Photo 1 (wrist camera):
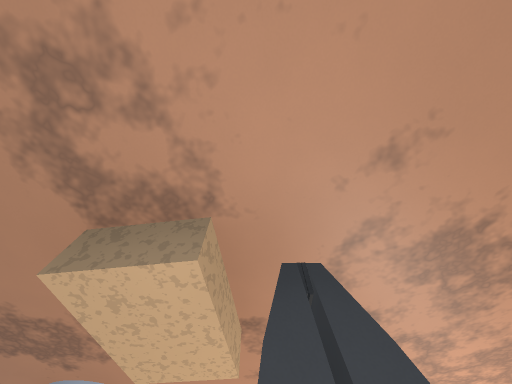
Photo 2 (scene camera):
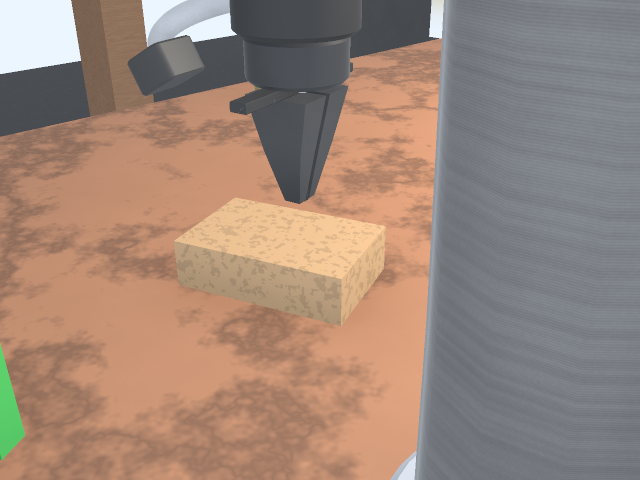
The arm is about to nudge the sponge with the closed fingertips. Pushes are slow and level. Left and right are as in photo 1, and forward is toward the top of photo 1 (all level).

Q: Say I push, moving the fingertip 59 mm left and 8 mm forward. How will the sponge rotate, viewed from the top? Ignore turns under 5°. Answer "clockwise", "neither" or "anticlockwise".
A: anticlockwise
